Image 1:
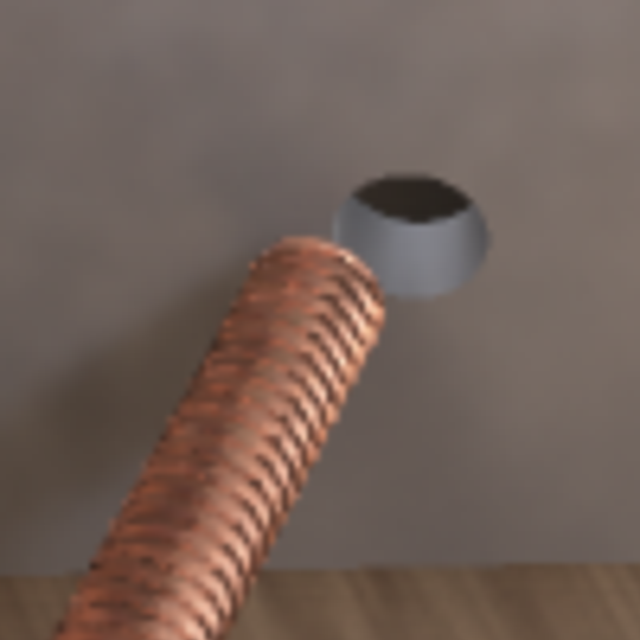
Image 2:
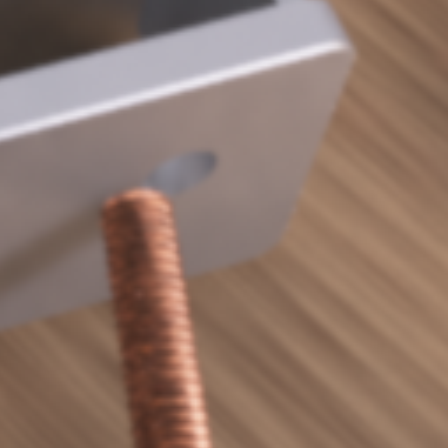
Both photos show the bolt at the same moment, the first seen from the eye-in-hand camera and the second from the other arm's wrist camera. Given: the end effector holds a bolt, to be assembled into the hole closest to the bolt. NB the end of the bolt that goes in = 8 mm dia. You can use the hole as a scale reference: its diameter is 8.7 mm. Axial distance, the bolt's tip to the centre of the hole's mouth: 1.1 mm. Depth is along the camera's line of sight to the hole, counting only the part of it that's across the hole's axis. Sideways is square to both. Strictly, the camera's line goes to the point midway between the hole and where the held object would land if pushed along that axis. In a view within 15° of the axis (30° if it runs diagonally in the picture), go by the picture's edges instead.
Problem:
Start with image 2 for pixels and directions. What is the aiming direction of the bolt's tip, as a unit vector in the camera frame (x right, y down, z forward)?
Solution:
[-0.02, -0.82, 0.57]
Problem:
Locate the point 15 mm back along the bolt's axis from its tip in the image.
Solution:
[154, 327]
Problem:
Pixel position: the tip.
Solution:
[135, 207]
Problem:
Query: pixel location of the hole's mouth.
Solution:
[179, 174]
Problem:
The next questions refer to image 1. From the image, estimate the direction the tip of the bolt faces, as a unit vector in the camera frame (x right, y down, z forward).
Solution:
[0.27, -0.77, 0.58]
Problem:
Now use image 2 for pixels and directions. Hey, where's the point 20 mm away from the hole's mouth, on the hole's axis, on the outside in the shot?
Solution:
[256, 331]
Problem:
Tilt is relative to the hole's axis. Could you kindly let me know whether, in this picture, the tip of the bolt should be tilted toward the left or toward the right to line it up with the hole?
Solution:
The tip should be tilted toward the left.
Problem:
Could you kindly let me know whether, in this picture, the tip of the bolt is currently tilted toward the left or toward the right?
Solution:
The tip is tilted toward the right.
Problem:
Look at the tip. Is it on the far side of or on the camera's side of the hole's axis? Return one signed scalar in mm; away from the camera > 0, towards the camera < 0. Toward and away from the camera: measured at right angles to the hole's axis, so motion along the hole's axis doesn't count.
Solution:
0.6
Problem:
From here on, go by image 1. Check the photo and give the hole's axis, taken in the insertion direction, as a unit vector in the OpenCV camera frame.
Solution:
[0.00, -0.82, 0.58]
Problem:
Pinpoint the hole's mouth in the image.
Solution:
[411, 237]
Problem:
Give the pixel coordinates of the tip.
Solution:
[321, 290]
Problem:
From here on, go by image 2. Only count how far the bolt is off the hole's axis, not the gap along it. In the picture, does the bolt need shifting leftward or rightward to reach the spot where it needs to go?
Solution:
It needs shifting rightward.
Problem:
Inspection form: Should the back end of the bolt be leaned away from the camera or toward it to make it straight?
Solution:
The back end should be leaned 8° away from the camera.
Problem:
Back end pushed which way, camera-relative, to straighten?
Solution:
Away from the camera.
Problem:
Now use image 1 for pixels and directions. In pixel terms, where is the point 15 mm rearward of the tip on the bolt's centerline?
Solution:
[229, 466]
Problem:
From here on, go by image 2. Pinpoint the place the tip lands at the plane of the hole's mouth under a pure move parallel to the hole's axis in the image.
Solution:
[131, 199]
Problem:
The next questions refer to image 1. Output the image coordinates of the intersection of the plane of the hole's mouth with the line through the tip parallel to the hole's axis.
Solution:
[322, 276]
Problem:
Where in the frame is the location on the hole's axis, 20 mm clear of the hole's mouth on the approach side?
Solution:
[395, 495]
